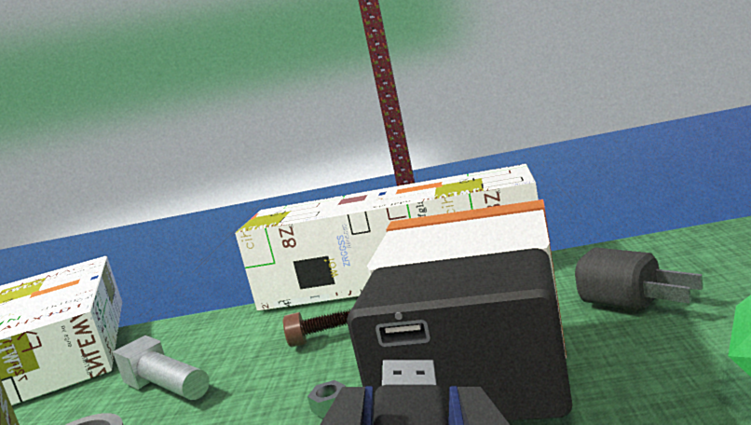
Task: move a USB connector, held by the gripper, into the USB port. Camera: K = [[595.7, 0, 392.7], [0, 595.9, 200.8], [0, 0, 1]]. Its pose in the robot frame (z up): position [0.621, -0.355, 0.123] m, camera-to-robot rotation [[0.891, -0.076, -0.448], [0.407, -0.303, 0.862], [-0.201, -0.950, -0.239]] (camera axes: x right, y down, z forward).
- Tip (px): [408, 367]
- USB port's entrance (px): [402, 333]
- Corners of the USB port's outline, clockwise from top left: [378, 327], [423, 322], [426, 339], [382, 343]
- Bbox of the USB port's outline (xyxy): [378, 322, 426, 343]
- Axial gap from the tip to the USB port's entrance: 18.9 mm
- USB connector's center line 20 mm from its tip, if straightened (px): [392, 420]
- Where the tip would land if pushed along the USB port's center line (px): [419, 329]
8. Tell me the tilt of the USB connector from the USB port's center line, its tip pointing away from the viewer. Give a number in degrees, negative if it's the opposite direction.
3.6
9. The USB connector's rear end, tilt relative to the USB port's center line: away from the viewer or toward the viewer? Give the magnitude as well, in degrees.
Toward, 3.6 degrees
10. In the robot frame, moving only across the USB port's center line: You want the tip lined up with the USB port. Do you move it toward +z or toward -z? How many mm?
-z, 0.6 mm
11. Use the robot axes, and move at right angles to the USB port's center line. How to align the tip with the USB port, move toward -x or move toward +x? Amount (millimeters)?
-x, 4.6 mm
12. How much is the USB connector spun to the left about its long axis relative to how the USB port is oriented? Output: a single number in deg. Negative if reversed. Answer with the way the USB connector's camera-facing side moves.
-11.7
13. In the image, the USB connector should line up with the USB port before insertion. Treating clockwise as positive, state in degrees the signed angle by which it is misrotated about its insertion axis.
+11.7°
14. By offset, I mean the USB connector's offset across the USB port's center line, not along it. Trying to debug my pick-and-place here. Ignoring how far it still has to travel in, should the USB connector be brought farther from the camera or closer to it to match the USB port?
Farther
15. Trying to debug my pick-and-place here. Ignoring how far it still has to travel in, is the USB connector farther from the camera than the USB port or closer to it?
Closer
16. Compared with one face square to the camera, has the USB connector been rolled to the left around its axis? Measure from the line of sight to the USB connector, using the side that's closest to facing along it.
No
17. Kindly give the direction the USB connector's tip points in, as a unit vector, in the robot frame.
[-0.41, 0.91, 0.02]
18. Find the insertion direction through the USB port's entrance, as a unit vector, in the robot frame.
[-0.24, 0.97, 0.00]
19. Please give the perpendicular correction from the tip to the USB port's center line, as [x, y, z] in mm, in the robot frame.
[-4.6, -1.1, -0.6]
